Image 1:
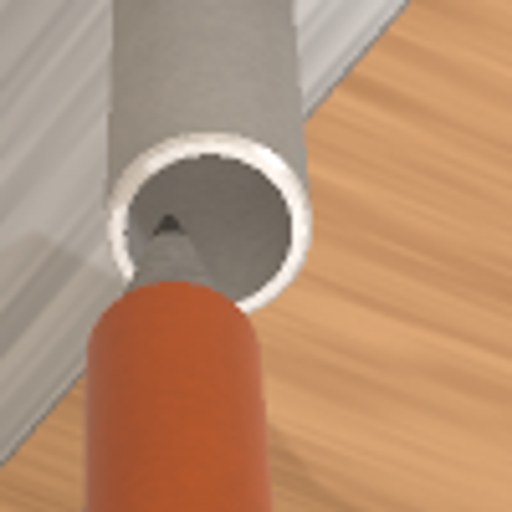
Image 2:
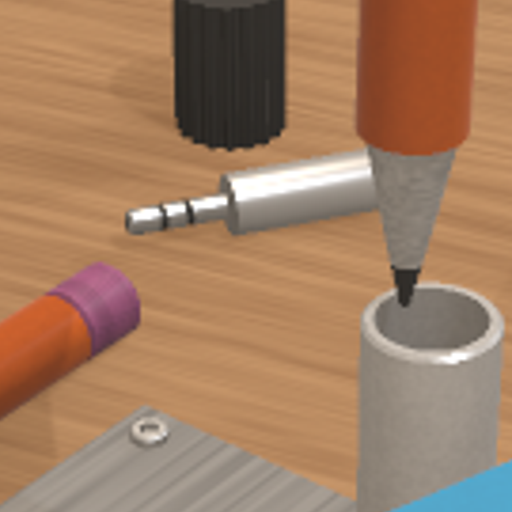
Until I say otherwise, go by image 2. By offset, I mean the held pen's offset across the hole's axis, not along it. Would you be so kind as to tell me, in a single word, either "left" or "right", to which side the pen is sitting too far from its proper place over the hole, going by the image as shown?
left

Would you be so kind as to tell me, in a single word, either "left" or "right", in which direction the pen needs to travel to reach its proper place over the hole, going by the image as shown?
right

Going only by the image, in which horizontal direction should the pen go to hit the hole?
Rightward

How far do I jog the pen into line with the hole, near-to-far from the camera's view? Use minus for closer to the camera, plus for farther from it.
-1.0 mm
